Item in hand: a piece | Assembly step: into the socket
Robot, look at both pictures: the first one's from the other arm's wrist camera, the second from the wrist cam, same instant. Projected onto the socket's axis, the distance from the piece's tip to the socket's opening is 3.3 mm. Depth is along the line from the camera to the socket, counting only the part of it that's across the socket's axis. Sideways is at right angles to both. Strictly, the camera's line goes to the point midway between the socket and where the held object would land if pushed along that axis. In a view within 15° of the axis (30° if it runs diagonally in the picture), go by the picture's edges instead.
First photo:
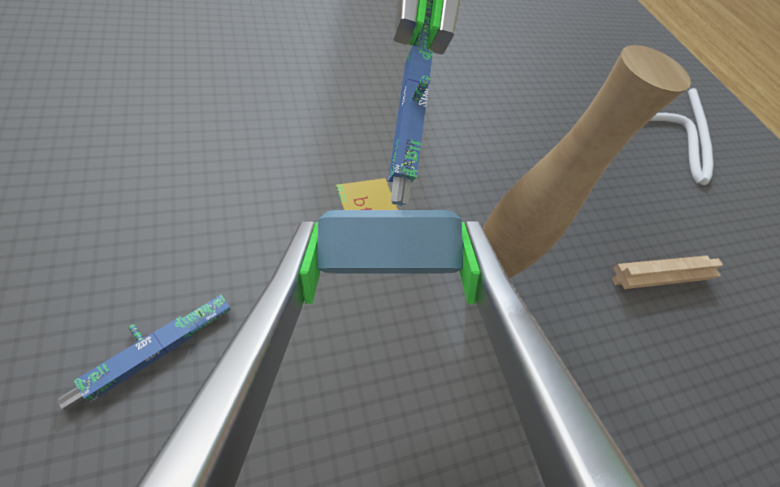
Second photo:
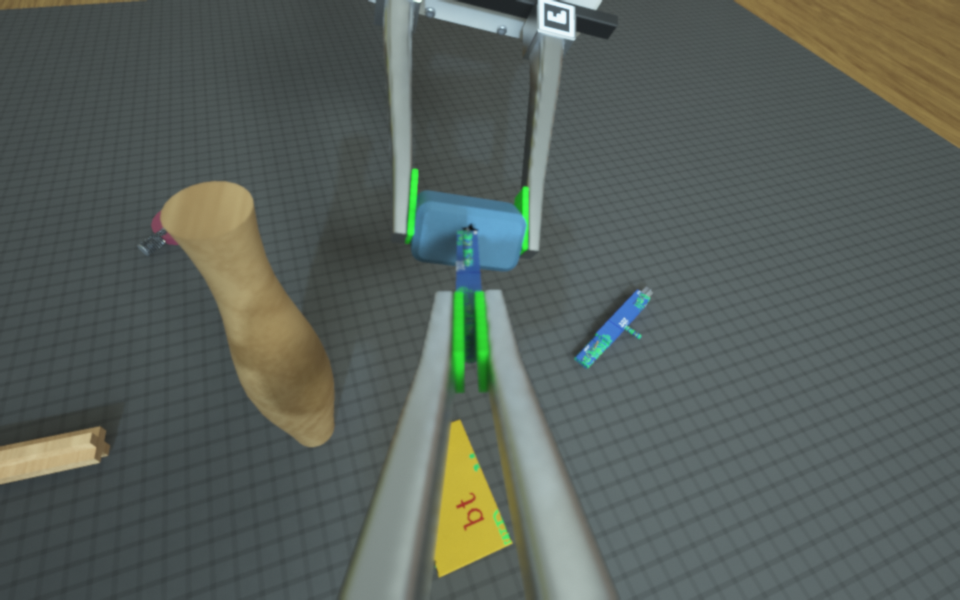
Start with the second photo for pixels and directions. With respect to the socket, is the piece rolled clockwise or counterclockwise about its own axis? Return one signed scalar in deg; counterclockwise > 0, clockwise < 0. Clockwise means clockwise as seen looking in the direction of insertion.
12.6

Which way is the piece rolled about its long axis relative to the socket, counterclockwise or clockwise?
counterclockwise

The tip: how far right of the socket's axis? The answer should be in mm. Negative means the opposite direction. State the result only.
-1.2

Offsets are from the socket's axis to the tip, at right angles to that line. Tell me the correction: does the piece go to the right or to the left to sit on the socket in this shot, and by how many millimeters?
To the right, 1.2 millimeters

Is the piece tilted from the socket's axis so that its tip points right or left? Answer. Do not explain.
right

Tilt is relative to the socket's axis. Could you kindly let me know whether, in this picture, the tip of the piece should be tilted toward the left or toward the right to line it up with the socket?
The tip should be tilted toward the left.
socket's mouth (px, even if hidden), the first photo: (393, 214)
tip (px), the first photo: (398, 203)
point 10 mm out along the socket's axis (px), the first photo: (393, 181)
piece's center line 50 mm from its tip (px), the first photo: (419, 52)
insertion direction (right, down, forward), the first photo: [0.00, 0.99, -0.14]
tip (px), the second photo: (467, 234)
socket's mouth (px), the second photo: (469, 231)
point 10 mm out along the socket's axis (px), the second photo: (474, 241)
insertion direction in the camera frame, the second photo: [-0.18, -0.47, 0.86]
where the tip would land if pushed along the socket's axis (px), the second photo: (465, 230)
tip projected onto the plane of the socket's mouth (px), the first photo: (398, 214)

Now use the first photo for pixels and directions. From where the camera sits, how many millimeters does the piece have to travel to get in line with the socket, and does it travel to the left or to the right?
1.4 mm, to the left

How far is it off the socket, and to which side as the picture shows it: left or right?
1.4 mm to the right
